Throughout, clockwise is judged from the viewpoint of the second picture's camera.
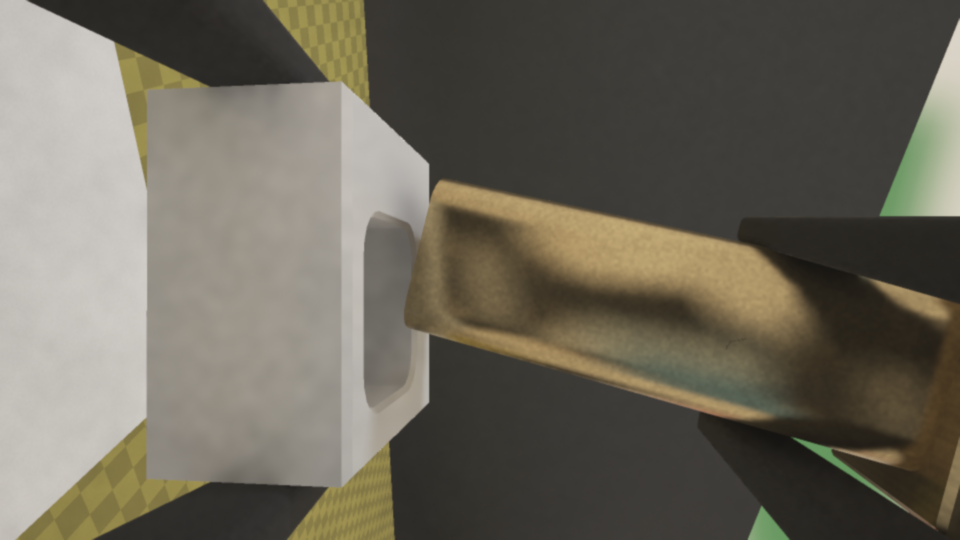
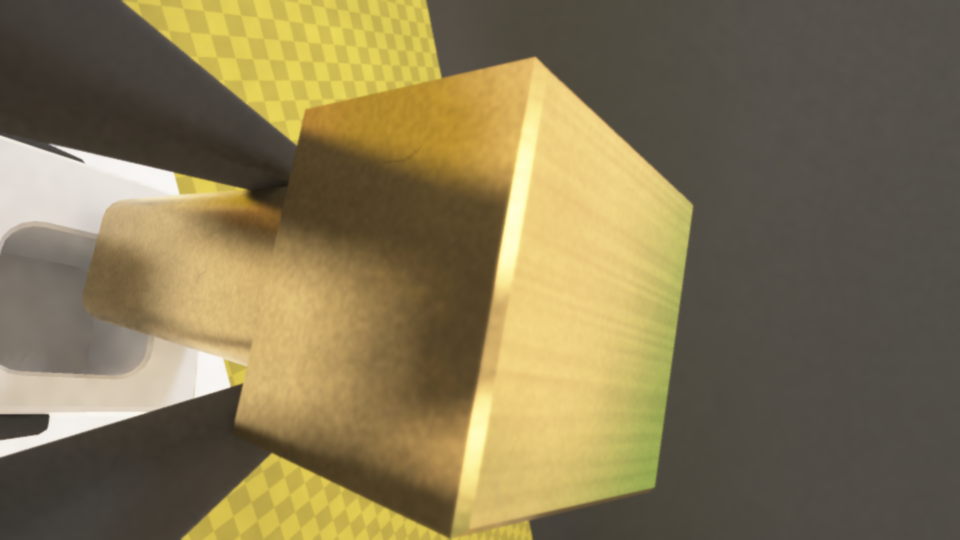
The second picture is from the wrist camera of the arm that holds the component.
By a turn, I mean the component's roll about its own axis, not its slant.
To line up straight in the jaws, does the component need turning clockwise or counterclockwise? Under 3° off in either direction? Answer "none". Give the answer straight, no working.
counterclockwise
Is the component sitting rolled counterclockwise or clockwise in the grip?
clockwise
